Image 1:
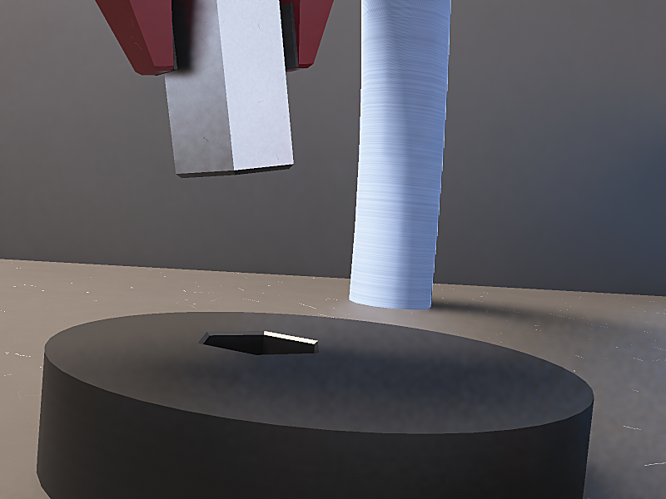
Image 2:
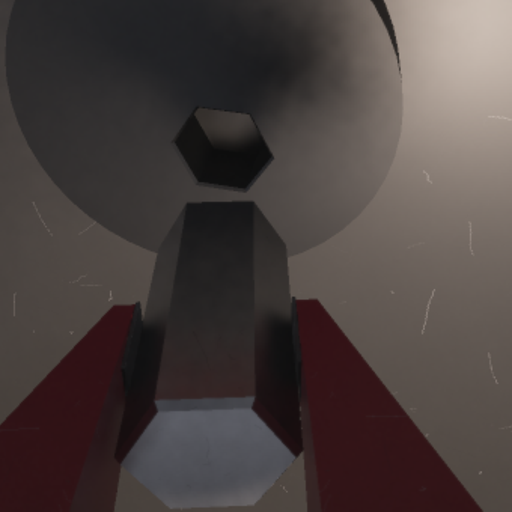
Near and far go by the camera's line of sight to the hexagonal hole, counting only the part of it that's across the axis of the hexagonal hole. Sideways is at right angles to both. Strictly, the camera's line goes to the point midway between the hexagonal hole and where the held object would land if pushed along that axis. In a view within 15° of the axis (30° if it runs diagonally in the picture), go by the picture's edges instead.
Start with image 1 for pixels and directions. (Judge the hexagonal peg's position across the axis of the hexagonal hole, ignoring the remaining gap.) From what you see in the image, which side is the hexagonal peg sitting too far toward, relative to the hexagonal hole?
The left
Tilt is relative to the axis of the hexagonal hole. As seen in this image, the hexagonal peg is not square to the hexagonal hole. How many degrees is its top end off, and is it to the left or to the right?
10.4 degrees, to the left
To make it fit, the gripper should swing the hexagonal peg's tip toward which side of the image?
Left
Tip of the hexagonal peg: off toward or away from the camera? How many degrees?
Away, 5.1°
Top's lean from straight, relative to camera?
5.1° toward the camera.
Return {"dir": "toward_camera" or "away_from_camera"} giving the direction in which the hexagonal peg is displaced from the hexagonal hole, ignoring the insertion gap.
{"dir": "toward_camera"}
